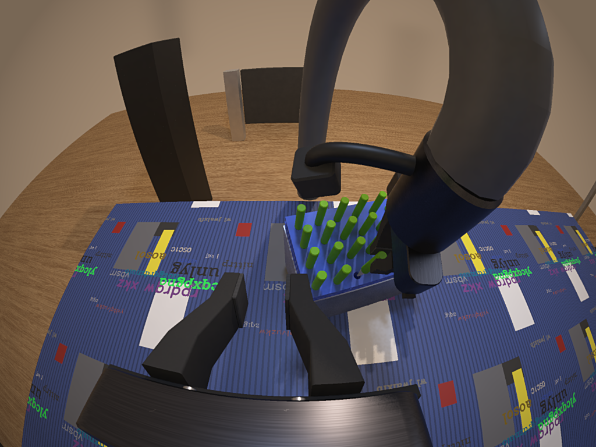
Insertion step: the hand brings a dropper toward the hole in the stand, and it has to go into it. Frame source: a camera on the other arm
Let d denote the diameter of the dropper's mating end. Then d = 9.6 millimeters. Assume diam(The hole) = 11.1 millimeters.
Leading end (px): (357, 275)
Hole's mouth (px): (357, 275)
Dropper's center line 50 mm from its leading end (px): (372, 263)
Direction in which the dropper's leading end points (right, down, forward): [-0.15, 0.47, 0.87]
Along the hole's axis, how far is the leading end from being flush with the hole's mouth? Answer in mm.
Unclear from this far: about 0 to 30 mm. A closer look would help.
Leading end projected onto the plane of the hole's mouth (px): (357, 275)
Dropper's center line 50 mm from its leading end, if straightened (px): (369, 263)
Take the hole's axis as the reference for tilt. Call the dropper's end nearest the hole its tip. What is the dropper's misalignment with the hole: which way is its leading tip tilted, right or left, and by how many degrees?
Left, 4 degrees
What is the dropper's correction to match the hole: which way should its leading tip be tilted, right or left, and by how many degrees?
Right, 4 degrees
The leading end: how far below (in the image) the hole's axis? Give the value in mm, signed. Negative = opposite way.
0.6
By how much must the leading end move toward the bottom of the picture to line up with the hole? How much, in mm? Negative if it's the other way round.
-0.6
